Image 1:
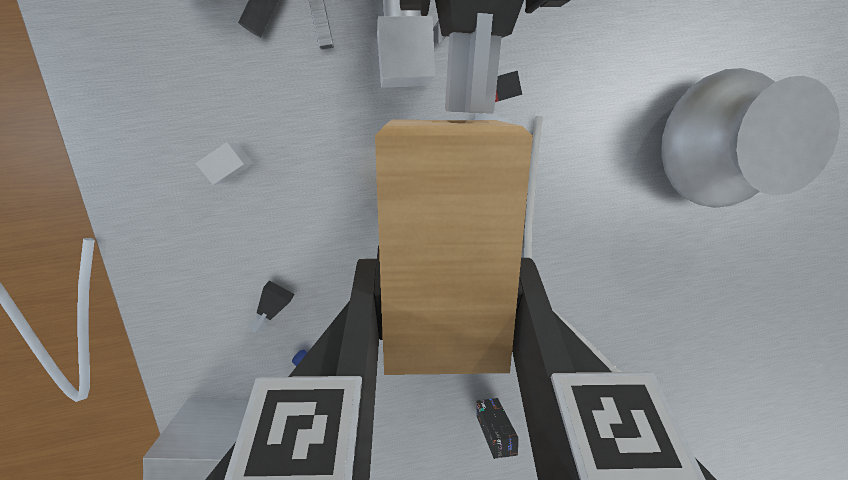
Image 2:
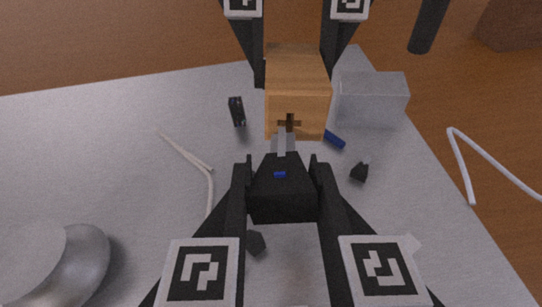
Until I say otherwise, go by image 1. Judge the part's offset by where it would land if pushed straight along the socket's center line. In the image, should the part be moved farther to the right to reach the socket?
No
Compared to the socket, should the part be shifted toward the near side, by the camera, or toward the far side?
Toward the near side, 5.4 mm.
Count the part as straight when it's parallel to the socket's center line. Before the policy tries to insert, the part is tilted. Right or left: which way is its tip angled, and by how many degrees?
Left, 2 degrees
